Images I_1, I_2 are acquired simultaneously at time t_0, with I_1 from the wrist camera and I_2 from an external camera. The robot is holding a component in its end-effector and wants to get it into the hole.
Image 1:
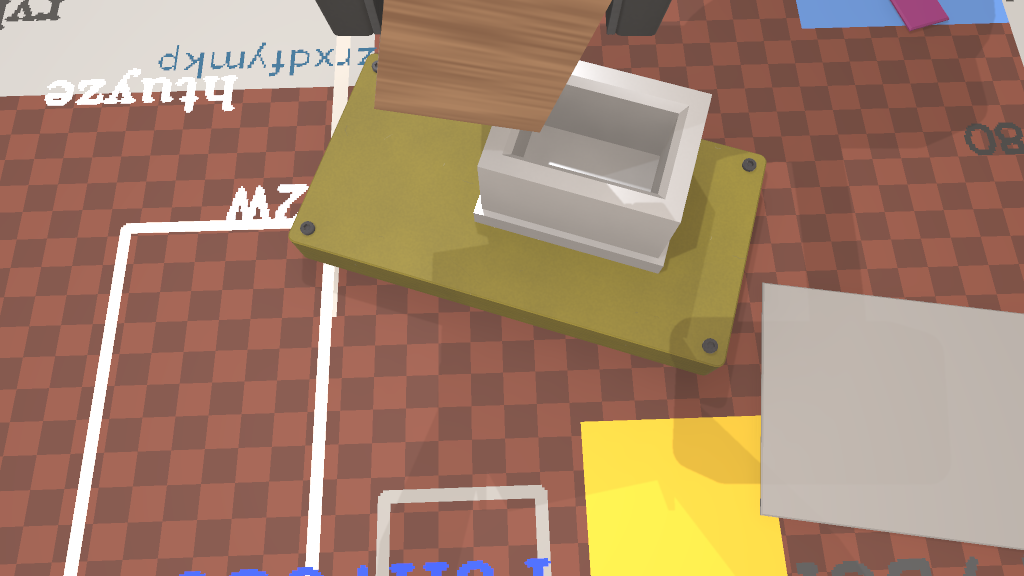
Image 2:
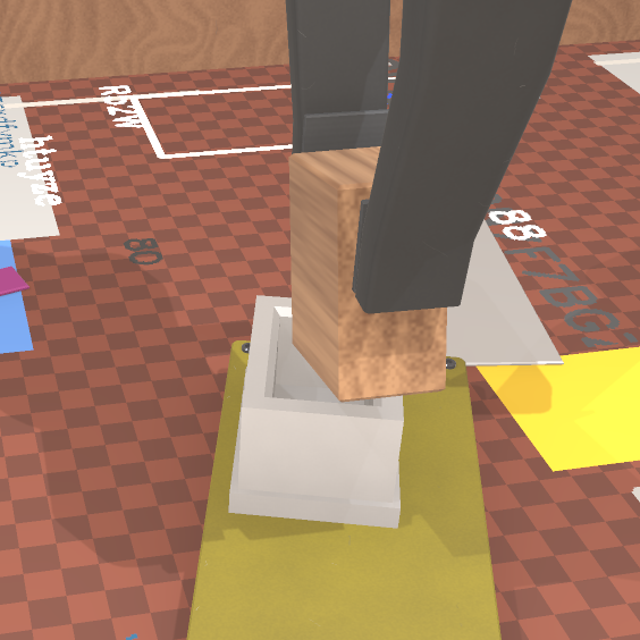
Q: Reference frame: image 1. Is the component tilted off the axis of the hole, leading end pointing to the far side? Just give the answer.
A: No

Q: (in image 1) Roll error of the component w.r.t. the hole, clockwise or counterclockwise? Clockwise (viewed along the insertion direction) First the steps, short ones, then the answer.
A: Across its leading end, its midline runs from (381, 67) to (534, 91)
Matched to the hole, that would run from (386, 48) to (531, 109)
So it's rolled about 17° counterclockwise
Final answer: Counterclockwise

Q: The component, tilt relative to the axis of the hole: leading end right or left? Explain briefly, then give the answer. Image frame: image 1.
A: Leading end at (460, 79)
20 mm back along its center line: (476, 22)
If it were straight, that would be at (452, 21)
The difference has a component of 23.3 px right
At about 4.67 px/mm, that's 23.3 / 4.67 = 5.0 mm
Its tail end leans asin(5.0 / 20) = 14° that way, so its leading end points left
Final answer: Left
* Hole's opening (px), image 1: (597, 129)
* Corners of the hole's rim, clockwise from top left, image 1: (538, 72), (680, 109), (659, 190), (511, 150)
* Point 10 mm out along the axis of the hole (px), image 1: (601, 108)
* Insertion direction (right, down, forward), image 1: [0.00, 0.30, 0.95]
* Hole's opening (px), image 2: (324, 353)
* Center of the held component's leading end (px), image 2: (364, 368)
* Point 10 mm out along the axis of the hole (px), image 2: (327, 321)
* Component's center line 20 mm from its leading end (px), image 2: (364, 287)
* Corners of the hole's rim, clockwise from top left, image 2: (280, 310), (372, 317), (373, 401), (272, 393)
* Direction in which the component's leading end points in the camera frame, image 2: [0.05, 0.95, 0.31]
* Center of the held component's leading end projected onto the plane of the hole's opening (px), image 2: (357, 434)
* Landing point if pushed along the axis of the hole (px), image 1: (465, 123)

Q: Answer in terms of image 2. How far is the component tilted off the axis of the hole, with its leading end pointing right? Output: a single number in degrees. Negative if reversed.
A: +6
